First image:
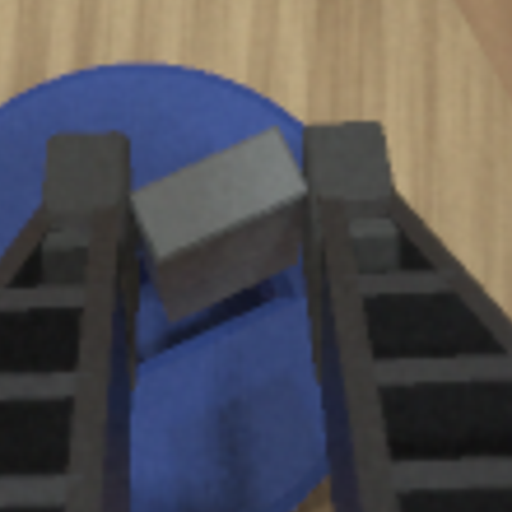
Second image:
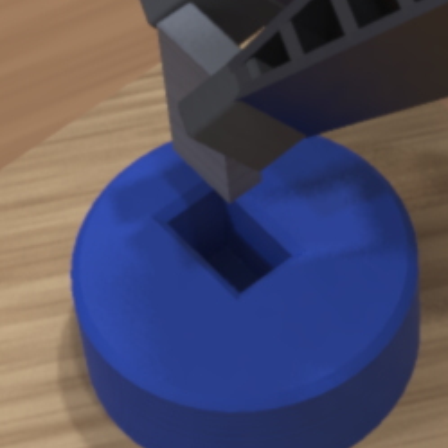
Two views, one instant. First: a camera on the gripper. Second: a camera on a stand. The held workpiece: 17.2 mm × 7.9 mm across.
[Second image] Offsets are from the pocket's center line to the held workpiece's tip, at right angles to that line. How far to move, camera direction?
5 mm toward the camera.
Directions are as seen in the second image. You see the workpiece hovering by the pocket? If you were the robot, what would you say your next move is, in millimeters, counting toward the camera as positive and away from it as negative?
+5 mm
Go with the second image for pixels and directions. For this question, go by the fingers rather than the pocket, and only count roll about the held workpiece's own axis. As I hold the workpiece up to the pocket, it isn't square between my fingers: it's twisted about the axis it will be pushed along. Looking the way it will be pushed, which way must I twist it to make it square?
Clockwise
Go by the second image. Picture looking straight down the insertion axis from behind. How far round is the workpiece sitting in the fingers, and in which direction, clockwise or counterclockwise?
23° counterclockwise
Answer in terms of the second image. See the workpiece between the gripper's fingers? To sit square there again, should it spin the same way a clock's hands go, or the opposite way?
It should spin the same way as a clock's hands, by 23°.
